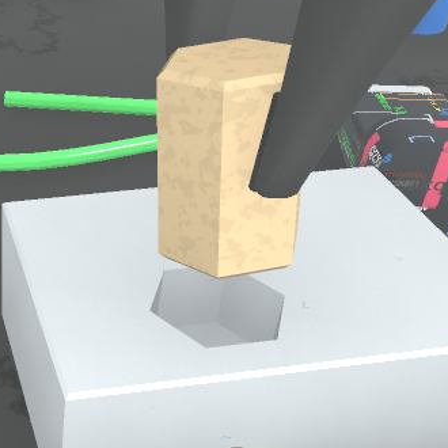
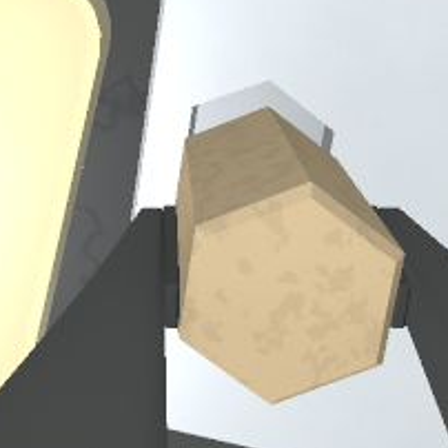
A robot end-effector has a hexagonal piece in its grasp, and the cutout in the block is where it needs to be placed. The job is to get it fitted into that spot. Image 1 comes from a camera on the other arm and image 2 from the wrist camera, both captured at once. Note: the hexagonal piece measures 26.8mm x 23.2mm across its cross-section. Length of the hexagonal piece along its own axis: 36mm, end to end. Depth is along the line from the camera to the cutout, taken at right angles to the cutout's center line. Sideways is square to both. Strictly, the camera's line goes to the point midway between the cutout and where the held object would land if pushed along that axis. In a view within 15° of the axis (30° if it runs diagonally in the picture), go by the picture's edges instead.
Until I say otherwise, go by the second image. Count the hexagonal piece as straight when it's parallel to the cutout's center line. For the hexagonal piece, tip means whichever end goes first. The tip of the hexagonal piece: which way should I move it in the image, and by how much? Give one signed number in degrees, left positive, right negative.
-9°
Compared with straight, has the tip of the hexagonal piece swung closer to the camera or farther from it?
farther
